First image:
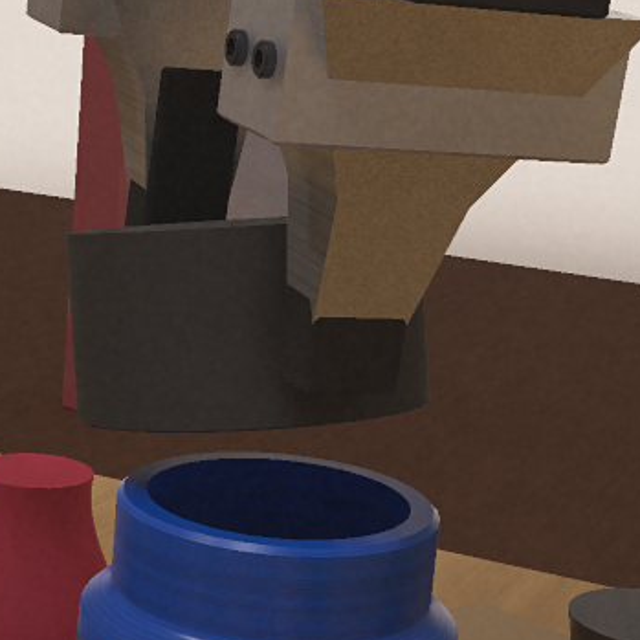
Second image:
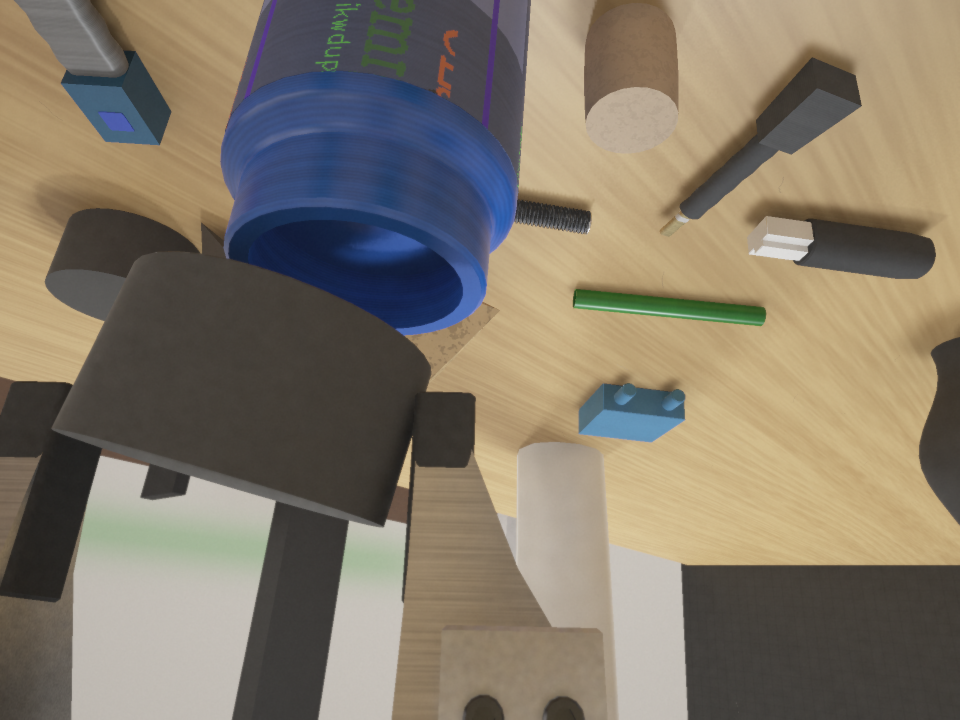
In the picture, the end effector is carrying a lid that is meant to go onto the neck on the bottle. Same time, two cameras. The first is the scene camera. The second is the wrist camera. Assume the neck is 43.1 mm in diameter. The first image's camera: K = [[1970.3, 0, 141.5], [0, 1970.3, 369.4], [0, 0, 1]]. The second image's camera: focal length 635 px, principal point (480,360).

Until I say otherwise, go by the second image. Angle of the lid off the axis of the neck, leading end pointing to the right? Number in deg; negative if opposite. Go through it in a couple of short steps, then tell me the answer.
Leading end at (289,329)
20 mm back along its center line: (243,447)
If it were straight, that would be at (263,450)
The difference has a component of 21.8 px to the left
At about 6.95 px/mm, that's 21.8 / 6.95 = 3.1 mm
Its tail end leans asin(3.1 / 20) = 9° that way, so its leading end points to the right
So: 9
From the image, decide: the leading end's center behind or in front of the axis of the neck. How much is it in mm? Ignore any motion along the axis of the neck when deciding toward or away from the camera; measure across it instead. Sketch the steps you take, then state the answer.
The second image: leading end at (289,329), neck at (358,282)
The first image: leading end at (252,408), neck at (278,496)
Let g be the gap along the axis, d the offset away from the second image's camera, and s the offset to the right in the second image
s ≈ -9.2 mm
In the second image it looks 9.6 mm out along the axis: 0.88 g + 0.47 d + 0.02 s = 9.6
In the first image it looks -4.5 mm across the axis (right is positive): -0.99 d + 0.15 s = -4.5
Solving: g = 9.4 mm, d = 3.2 mm
So: Behind, 3.2 mm
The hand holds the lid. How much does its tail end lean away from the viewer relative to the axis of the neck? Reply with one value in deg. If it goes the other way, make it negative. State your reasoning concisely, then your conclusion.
If it were straight, the lid would be seen about 67° from end-on
It's seen about 74° from end-on
Its tail end leans 74 - 67 = 7° away from the viewer, so its leading end points toward the viewer
So: 7
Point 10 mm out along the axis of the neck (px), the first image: (284,424)
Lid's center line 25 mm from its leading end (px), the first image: (242,225)
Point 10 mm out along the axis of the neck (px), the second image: (348,336)
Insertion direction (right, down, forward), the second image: [0.08, -0.92, 0.39]
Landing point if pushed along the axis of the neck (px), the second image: (300,279)
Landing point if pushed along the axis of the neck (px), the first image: (247,474)
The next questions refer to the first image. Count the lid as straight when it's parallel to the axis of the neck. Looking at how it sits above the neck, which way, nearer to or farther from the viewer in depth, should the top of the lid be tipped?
Toward the viewer
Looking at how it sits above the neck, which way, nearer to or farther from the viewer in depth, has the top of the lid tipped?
Away from the viewer
